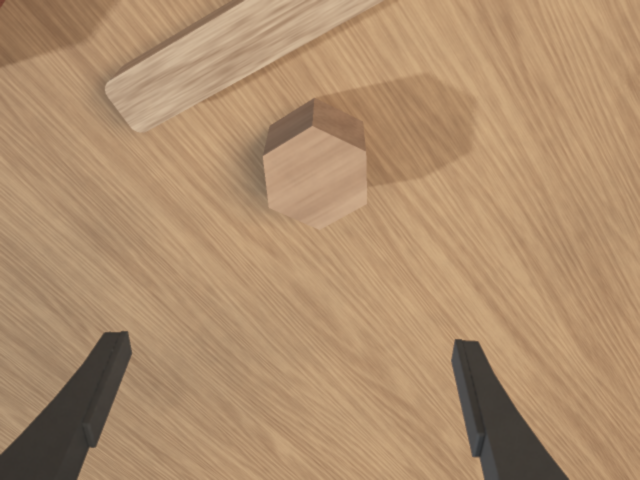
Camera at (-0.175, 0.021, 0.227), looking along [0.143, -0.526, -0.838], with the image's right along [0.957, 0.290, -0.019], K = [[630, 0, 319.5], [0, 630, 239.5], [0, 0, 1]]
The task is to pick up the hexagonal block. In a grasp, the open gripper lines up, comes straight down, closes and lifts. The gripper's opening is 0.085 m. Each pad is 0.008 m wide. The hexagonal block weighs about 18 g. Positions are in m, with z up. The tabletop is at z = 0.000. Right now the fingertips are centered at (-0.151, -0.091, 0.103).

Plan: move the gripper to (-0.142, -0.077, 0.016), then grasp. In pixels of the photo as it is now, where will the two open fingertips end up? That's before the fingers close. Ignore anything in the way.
(224, 162) and (453, 167)

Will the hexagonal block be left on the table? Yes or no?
No
